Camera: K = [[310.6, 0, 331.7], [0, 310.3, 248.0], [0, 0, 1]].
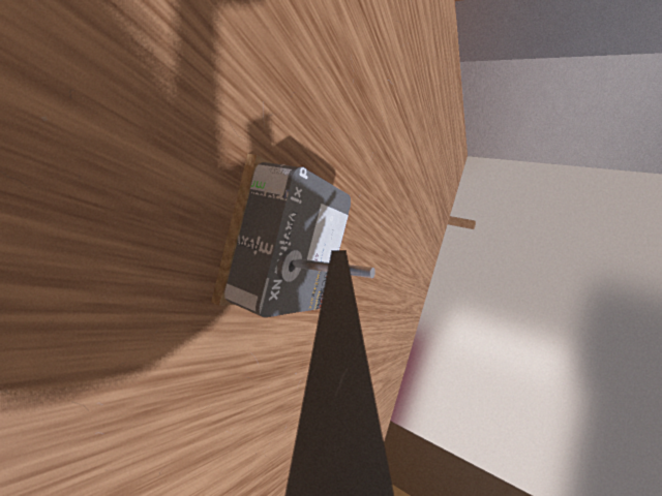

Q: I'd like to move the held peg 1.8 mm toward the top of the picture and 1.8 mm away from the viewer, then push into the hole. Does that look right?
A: Not yet. That move goes the wrong way. Tilt the held peg's back end 8 degrees toward the bottom of the picture and 8 degrees away from the viewer, pivoting on its tip. Shift the held peg 1.8 mm toward the bottom of the picture and 1.8 mm away from the viewer. Then push it straight in.
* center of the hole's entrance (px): (292, 266)
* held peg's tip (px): (293, 262)
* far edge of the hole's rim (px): (295, 267)
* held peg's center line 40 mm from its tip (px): (363, 271)
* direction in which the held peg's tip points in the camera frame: [-0.82, -0.07, 0.56]
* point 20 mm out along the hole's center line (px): (325, 277)
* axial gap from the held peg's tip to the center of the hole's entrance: 1.3 mm
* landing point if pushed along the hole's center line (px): (291, 262)
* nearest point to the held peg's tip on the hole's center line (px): (294, 266)
